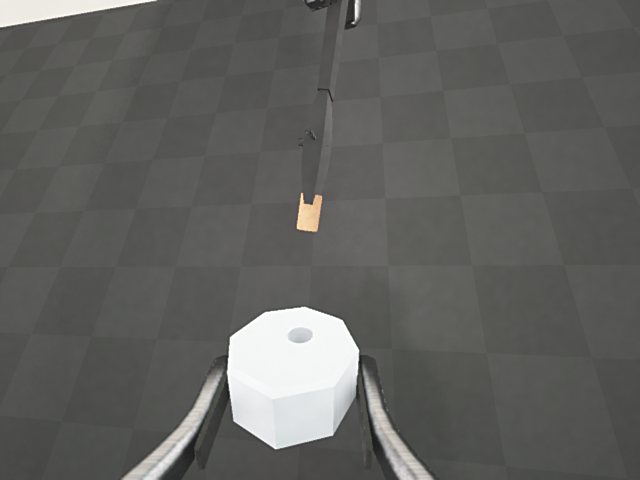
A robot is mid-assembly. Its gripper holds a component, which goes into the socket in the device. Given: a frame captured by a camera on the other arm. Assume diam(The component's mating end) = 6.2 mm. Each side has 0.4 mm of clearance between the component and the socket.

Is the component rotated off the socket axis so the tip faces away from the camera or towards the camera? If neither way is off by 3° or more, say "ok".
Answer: Towards
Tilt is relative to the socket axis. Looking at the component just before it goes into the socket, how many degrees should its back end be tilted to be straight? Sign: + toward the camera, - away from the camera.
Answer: +12.2°
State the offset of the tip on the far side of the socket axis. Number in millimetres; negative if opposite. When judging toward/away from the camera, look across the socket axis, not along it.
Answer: 16.5
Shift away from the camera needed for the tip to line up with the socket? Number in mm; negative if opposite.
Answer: -16.5
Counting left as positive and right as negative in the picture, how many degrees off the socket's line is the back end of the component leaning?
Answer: -8.8°
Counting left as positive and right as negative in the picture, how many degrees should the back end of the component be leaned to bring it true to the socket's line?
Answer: 8.8°
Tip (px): [306, 229]
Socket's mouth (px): [300, 334]
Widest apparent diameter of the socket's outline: 26 px
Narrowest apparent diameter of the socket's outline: 16 px
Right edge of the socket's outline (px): [313, 333]
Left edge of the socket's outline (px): [287, 334]
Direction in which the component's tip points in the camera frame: [-0.14, 0.98, 0.11]
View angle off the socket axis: 53.0°
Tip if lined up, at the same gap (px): [298, 249]
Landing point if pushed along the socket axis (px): [307, 302]
